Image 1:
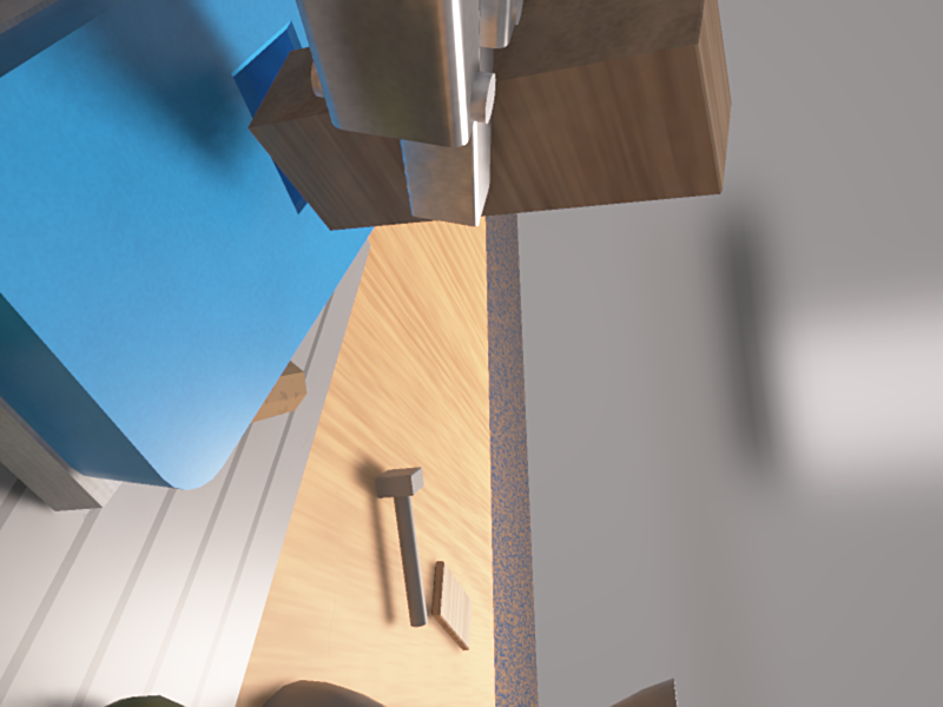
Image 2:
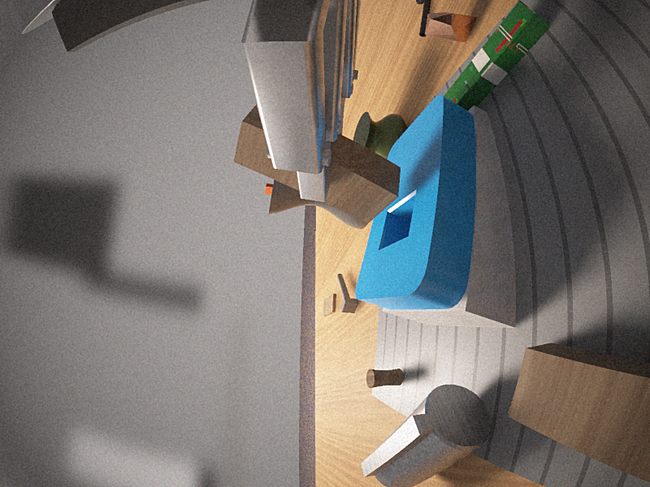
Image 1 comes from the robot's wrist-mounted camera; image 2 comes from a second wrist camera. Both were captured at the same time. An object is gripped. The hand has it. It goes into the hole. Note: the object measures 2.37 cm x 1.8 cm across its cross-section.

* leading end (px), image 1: (309, 144)
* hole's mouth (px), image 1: (294, 119)
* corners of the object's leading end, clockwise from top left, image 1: (288, 51), (360, 157), (328, 231), (245, 128)
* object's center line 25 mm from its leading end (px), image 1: (437, 123)
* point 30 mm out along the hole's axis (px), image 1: (444, 103)
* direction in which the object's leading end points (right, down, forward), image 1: [-0.89, 0.00, 0.45]
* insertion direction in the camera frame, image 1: [-0.93, -0.03, 0.37]
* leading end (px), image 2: (384, 196)
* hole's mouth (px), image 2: (396, 221)
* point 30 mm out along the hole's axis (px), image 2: (333, 196)
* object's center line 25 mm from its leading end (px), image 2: (335, 170)
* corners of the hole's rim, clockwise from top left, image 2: (387, 211), (414, 192), (407, 234), (379, 248)
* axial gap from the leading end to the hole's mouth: 8 mm
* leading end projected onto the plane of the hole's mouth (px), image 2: (400, 202)
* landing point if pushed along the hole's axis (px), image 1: (270, 148)
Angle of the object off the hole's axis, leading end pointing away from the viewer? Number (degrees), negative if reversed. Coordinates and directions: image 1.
4
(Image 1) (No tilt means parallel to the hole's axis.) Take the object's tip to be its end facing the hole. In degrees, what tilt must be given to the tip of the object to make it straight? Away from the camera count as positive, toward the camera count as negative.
-4°
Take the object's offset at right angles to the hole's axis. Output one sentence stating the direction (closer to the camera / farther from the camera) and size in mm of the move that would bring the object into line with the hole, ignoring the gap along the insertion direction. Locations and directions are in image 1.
Move it 9 mm farther from the camera.
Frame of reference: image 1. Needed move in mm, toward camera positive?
-9 mm
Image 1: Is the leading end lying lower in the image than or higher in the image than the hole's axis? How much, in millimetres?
5 mm lower
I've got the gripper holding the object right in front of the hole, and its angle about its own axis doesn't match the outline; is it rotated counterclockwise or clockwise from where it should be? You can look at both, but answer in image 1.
It's rotated 13° counterclockwise from where it should be.
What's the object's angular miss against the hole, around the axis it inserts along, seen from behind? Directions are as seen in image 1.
13 degrees counterclockwise
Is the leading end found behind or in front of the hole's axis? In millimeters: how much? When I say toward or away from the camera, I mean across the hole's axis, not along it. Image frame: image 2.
5 mm behind
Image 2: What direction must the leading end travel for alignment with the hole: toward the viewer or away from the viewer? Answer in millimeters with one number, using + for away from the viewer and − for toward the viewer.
-5
